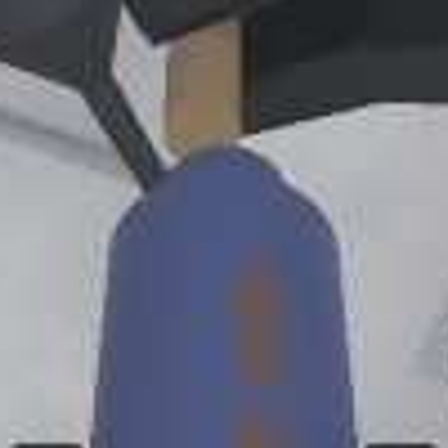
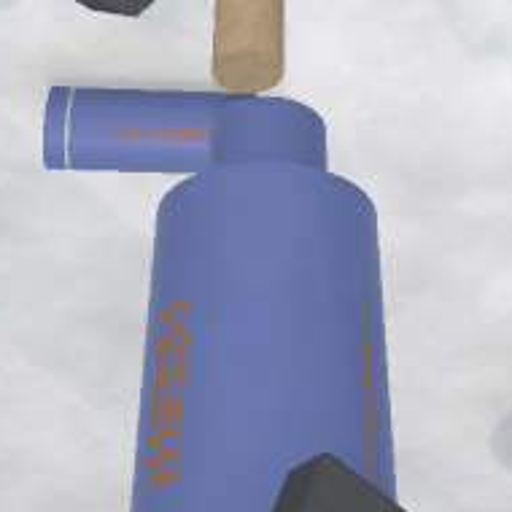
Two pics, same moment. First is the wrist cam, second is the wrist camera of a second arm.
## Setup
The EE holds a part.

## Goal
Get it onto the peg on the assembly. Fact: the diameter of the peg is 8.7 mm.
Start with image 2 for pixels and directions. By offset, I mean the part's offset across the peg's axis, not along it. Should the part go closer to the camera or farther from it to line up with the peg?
Farther
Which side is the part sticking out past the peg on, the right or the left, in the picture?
right
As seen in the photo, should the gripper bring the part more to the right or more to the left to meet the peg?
It should bring it more to the left.
